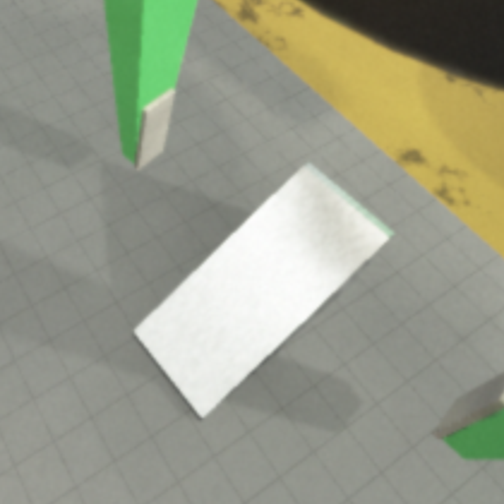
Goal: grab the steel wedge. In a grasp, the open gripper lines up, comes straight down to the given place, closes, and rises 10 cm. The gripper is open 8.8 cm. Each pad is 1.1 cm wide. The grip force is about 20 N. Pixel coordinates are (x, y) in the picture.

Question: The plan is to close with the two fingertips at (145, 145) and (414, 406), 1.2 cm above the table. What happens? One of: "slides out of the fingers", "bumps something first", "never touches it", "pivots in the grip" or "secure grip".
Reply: secure grip
